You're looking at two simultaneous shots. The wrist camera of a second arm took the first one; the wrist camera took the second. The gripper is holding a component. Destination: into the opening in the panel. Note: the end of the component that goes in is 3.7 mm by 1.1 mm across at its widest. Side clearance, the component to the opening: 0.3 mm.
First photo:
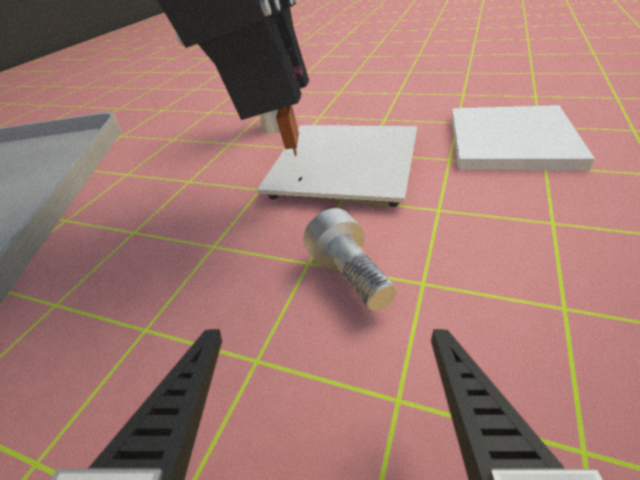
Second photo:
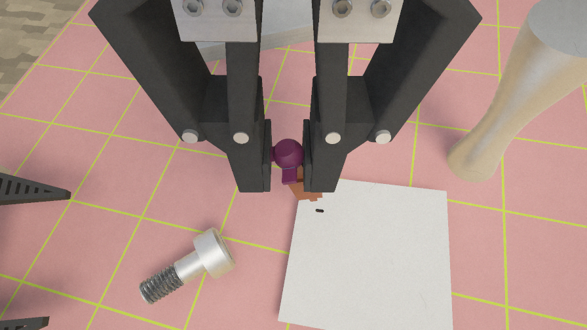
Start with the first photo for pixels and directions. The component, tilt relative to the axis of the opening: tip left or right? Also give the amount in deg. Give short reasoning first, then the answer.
Tip at (296,154)
20 mm back along its center line: (286,119)
If it were straight, that would be at (289,115)
The difference has a component of 3.4 px left
At about 2.22 px/mm, that's 3.4 / 2.22 = 1.5 mm
Its rear end leans asin(1.5 / 20) = 4° that way, so its tip points right
So: Right, 4 degrees

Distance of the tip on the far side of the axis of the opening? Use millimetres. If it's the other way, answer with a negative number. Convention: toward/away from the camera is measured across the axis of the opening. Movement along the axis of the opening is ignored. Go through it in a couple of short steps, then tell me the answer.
The first photo: tip at (296,154), opening at (300,178)
The second photo: tip at (313,200), opening at (319,210)
Let g be the gap along the axis, d the offset away from the first photo's camera, and s the offset to the right in the first photo
s ≈ 0.0 mm
In the first photo it looks 12.1 mm out along the axis: 0.86 g + 0.52 d = 12.1
In the second photo it looks -2.5 mm across the axis (right is positive): 0.97 d + 0.23 s = -2.5
Solving: g = 15.6 mm, d = -2.6 mm
So: -2.6

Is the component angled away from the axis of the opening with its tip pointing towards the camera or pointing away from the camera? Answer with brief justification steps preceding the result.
If it were straight, the component would be seen about 62° from end-on
It's seen about 52° from end-on
Its rear end leans 62 - 52 = 10° towards the camera, so its tip points away from the camera
So: Away

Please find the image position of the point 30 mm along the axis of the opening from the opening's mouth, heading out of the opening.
(290,124)

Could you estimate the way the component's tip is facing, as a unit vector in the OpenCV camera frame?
[0.15, 0.62, 0.77]

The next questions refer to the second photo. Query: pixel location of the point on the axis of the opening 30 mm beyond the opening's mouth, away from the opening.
(318,186)

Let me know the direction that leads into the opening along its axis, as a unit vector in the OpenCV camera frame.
[0.08, 0.48, 0.88]

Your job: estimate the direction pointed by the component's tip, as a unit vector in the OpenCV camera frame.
[0.27, 0.49, 0.83]

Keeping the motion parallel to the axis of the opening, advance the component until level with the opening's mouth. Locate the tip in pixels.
(314,212)

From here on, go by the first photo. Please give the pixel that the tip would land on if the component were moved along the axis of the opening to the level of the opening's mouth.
(300,181)
